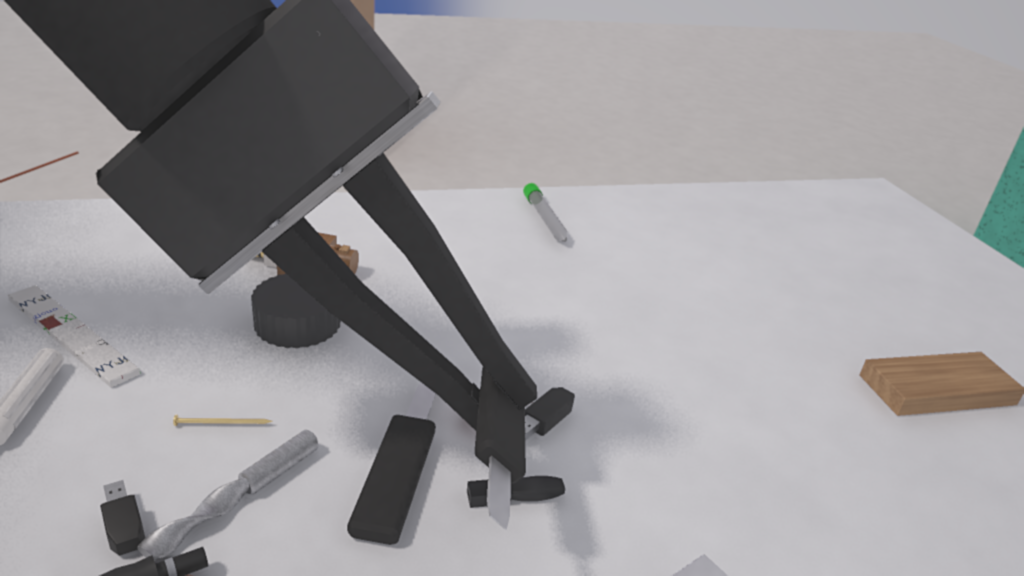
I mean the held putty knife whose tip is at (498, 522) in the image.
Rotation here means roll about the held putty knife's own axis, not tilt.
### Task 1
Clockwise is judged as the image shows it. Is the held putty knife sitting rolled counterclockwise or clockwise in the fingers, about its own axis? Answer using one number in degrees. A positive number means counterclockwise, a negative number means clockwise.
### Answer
+6

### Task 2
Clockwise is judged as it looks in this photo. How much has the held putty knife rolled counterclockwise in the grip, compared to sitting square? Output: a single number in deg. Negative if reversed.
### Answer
+6
